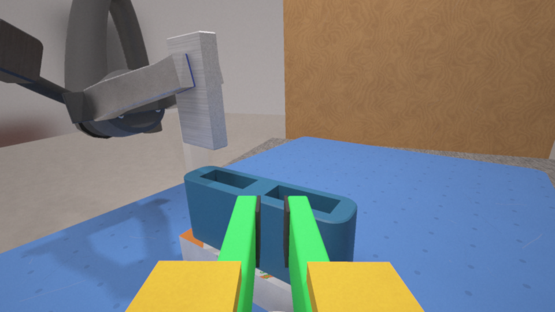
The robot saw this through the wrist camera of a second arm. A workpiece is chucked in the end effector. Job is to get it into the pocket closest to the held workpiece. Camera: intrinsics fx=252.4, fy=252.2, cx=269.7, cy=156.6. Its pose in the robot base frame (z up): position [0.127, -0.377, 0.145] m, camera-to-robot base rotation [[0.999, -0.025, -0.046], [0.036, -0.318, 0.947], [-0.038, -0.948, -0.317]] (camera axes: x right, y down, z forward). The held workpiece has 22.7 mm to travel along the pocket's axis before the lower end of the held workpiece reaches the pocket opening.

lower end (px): (204, 144)
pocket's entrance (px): (227, 178)
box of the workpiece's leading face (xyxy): [184, 139, 226, 150]
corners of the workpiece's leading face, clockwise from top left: (184, 142), (196, 139), (226, 146), (214, 150)
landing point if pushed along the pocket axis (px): (208, 173)
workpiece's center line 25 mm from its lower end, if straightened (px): (200, 109)

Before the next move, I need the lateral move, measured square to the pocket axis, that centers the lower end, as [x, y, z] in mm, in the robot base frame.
[16.5, -9.1, 0.0]

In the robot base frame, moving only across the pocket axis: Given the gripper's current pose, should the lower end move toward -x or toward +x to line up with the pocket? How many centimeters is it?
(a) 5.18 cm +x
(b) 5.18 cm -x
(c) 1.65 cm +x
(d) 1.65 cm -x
c

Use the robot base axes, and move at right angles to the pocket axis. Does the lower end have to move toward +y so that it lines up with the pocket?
no

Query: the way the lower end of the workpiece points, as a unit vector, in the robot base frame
[0.01, 0.01, -1.00]

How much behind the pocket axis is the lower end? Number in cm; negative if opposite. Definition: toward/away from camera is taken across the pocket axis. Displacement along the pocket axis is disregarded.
+1.32

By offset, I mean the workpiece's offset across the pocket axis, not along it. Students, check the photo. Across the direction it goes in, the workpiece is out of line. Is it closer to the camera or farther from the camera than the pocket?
Farther

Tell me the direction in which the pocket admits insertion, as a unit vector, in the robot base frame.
[0.00, 0.00, -1.00]
